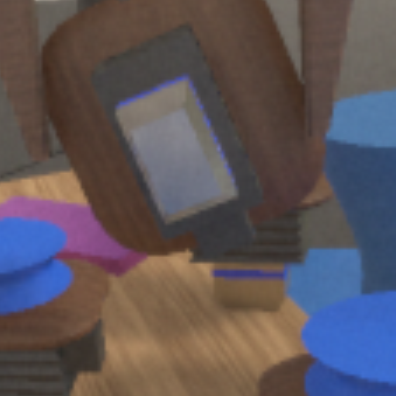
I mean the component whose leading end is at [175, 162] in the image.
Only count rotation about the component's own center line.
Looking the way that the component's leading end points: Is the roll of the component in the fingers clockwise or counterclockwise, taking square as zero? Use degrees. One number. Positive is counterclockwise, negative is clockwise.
-18

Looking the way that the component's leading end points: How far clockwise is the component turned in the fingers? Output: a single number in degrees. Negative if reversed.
18

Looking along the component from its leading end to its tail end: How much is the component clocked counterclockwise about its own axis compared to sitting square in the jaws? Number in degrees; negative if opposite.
18
